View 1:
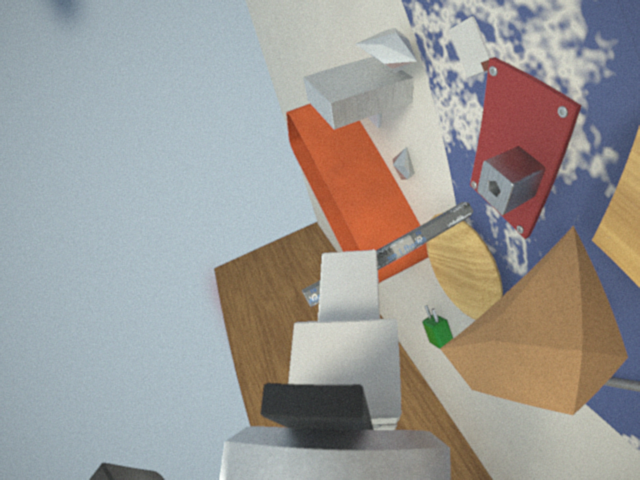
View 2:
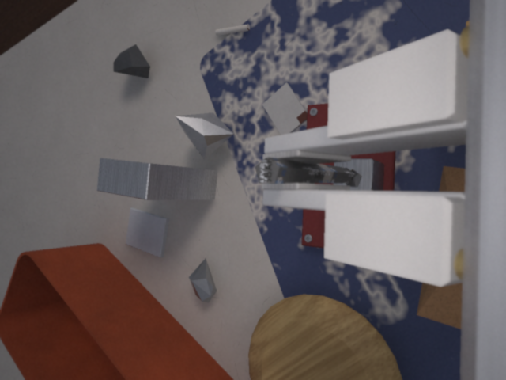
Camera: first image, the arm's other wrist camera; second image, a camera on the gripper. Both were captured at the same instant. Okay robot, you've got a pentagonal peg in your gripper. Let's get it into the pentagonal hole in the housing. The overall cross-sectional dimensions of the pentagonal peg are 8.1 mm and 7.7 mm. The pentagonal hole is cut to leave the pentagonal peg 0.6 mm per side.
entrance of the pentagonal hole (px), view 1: (493, 188)
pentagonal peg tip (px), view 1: (468, 208)
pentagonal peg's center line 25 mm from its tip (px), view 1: (428, 231)
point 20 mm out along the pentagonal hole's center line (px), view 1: (465, 202)
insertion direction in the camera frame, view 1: [0.90, -0.41, 0.13]
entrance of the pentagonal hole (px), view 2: (352, 178)
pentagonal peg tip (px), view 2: (346, 176)
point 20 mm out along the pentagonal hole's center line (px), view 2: (340, 177)
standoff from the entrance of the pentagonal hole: 21.7 mm
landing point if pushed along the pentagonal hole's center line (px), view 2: (358, 178)
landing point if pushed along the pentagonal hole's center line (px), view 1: (498, 192)
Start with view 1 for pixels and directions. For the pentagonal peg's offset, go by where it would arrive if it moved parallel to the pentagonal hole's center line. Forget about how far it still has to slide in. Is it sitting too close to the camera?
Yes
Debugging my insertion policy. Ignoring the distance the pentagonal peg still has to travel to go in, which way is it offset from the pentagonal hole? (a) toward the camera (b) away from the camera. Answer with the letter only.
a
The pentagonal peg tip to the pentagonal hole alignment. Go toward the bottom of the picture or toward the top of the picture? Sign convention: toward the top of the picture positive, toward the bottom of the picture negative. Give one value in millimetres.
2.9
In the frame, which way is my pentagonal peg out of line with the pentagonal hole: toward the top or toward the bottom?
bottom
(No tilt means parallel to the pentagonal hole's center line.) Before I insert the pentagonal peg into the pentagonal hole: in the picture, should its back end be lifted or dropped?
Lifted
